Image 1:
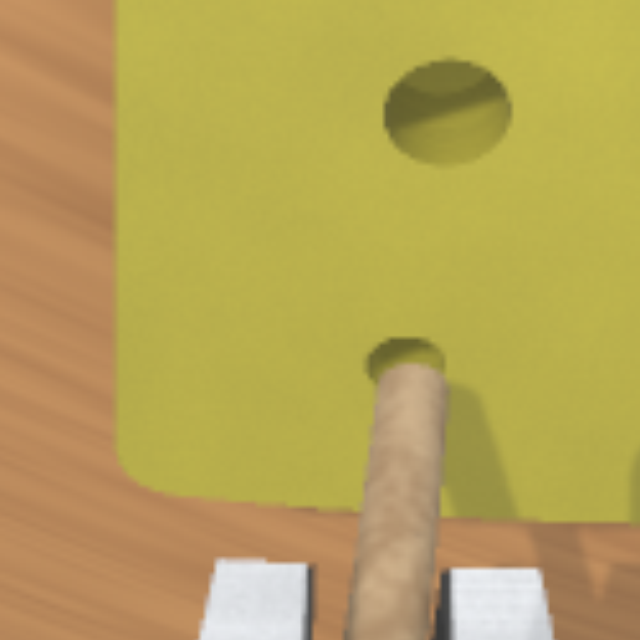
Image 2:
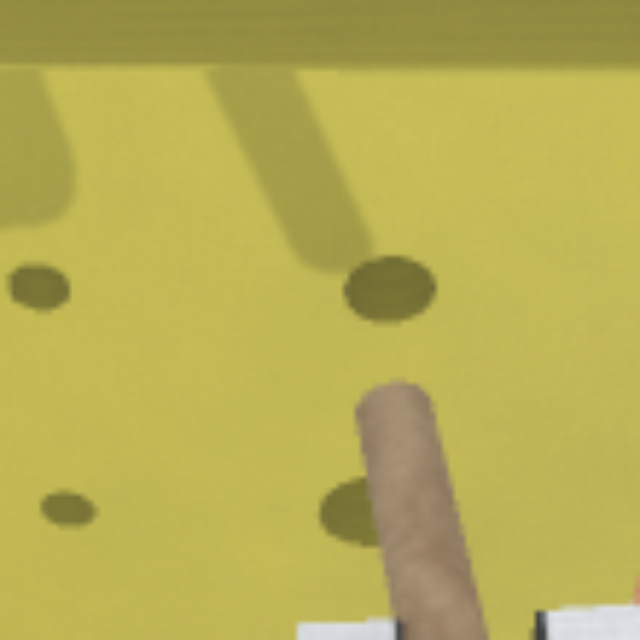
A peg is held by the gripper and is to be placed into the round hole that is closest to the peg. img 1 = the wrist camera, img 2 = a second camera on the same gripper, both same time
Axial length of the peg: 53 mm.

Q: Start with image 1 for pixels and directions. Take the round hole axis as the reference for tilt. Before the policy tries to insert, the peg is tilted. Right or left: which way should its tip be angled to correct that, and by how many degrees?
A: Left, 5.3 degrees

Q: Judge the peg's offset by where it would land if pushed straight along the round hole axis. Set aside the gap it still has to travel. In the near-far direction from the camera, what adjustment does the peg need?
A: Move it farther from the camera.

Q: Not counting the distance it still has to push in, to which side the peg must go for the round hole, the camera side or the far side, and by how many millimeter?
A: To the far side, 6.3 mm.

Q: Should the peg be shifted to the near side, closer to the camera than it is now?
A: No
